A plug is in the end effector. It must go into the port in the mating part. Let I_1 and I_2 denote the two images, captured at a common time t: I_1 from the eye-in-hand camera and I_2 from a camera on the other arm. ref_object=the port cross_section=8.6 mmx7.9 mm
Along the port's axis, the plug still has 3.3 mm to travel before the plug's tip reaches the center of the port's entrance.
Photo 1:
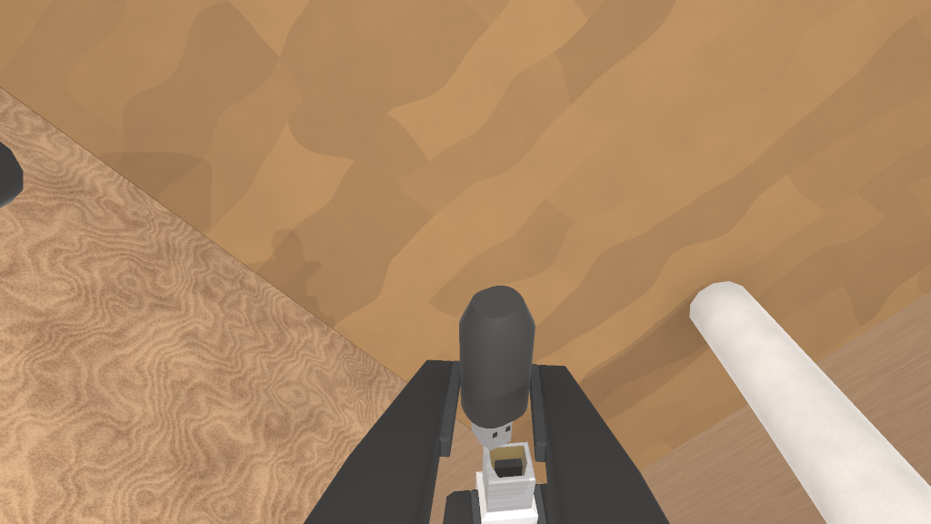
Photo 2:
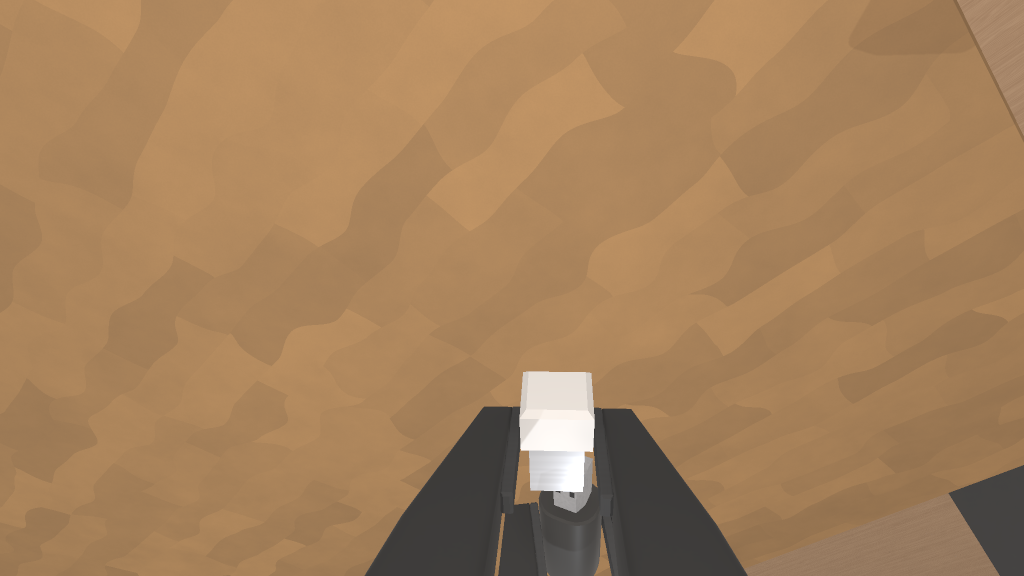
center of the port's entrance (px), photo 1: (508,461)
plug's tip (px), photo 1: (493,434)
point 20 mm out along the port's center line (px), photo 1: (513,408)
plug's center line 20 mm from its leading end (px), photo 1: (495,379)
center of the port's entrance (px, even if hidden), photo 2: (556,472)
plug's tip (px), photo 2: (570,463)
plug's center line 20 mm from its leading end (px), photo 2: (570,518)
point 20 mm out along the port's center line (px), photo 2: (556,529)
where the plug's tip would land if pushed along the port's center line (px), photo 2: (571,453)
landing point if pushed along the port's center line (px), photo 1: (492,443)
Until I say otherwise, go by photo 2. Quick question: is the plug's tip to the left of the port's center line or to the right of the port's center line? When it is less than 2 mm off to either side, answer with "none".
right
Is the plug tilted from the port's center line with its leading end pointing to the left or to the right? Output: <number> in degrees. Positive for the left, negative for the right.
0.7
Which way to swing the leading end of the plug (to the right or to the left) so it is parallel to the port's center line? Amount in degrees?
right, 0.7°
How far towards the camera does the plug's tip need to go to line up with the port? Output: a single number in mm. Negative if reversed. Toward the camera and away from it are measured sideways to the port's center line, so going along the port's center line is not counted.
5
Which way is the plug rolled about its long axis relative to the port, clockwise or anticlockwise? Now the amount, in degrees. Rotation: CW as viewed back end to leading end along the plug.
anticlockwise, 22.5°
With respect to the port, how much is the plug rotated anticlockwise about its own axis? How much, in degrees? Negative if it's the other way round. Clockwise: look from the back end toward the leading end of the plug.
22.5
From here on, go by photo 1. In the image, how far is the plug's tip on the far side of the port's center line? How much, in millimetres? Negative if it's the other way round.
5
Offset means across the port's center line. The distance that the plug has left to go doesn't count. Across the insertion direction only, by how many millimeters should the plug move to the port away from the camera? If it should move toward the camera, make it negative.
-5 mm
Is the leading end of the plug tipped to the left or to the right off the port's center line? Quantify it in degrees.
right, 0.7°
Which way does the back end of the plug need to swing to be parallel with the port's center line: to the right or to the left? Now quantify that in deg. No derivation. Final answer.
right, 0.7°
